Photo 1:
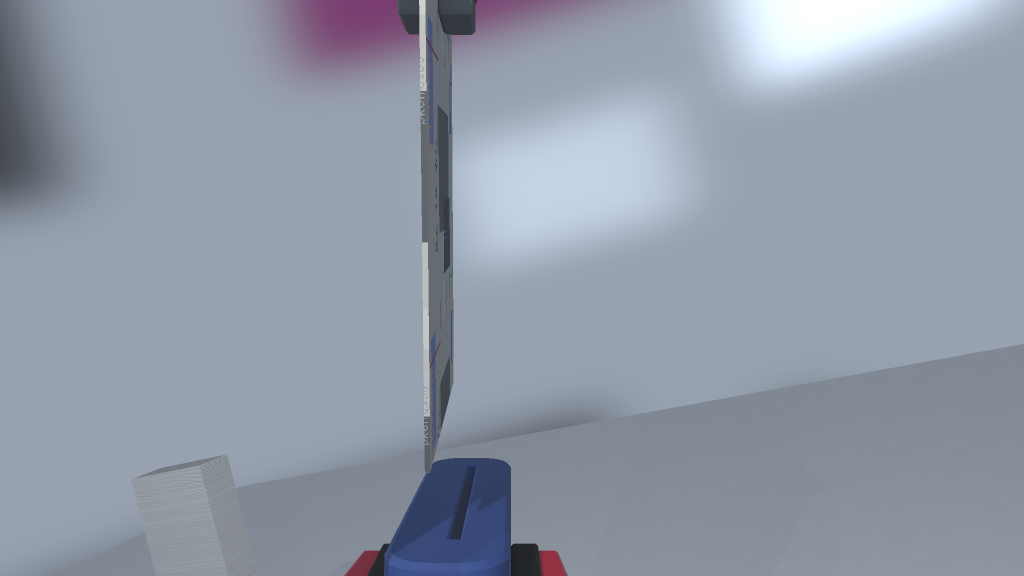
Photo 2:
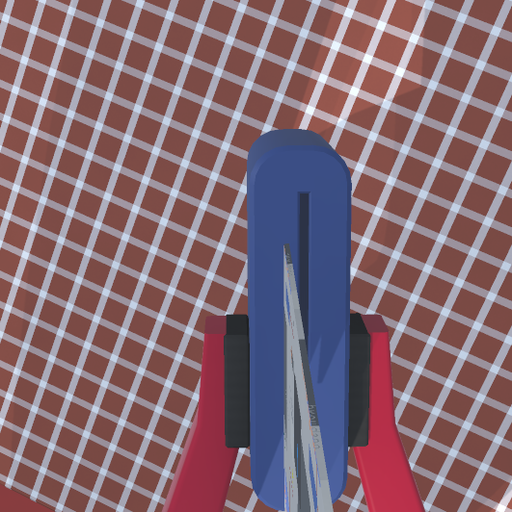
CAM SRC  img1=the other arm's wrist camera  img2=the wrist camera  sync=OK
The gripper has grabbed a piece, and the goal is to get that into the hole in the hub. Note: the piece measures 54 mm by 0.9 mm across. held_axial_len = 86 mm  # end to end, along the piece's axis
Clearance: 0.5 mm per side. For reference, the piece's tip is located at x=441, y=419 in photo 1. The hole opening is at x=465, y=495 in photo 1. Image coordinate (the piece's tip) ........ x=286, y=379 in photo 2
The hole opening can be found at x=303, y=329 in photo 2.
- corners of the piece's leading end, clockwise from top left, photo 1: x=449, y=383, x=453, y=383, x=431, y=470, x=425, y=470
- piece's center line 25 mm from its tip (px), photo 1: x=440, y=293
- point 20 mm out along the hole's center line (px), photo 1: x=465, y=395
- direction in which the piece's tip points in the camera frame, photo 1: [-0.01, 0.99, 0.14]
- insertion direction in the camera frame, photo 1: [0.00, 1.00, -0.02]
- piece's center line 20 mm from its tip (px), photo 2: x=293, y=439
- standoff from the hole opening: 16.0 mm
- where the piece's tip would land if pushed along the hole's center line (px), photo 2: x=282, y=352
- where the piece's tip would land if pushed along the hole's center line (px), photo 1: x=441, y=501
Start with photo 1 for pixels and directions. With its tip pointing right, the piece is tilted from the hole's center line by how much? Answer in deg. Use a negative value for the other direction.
0
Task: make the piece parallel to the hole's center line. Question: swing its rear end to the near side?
no
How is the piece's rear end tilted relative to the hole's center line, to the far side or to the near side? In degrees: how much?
near side, 10 deg
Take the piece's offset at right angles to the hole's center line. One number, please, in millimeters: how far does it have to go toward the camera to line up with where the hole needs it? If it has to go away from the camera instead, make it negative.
-4.3 mm
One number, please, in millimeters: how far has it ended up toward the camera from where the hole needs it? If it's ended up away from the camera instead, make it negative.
+4.3 mm
